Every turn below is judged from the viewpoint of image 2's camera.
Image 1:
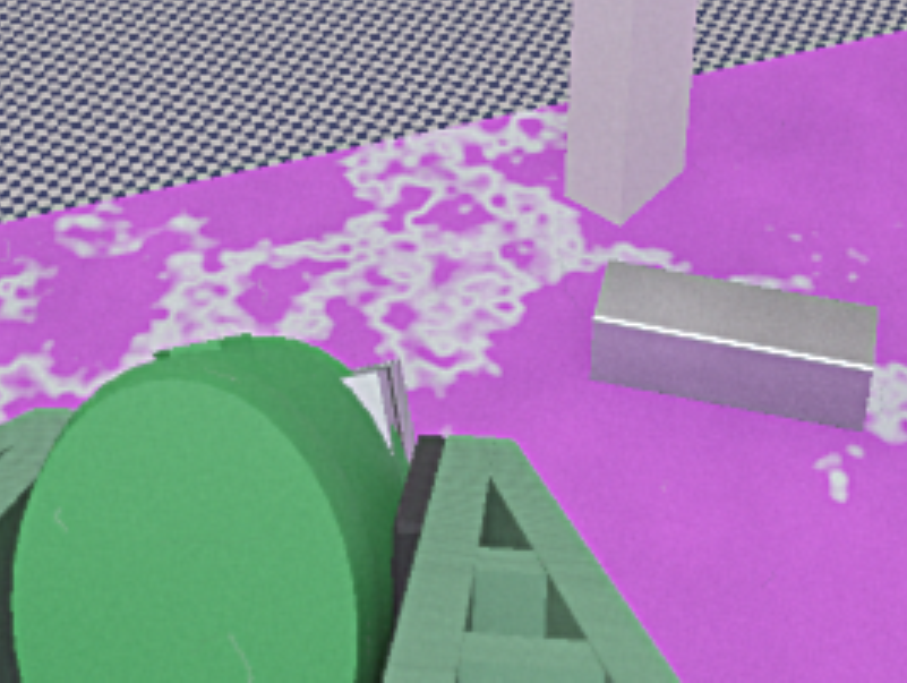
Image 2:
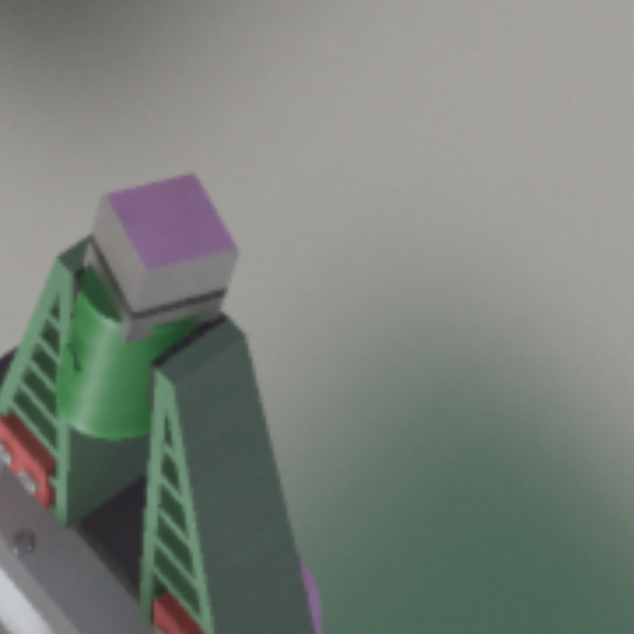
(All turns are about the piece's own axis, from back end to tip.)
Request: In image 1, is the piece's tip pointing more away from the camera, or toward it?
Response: Away
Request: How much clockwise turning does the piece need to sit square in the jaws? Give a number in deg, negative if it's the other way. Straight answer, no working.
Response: -14
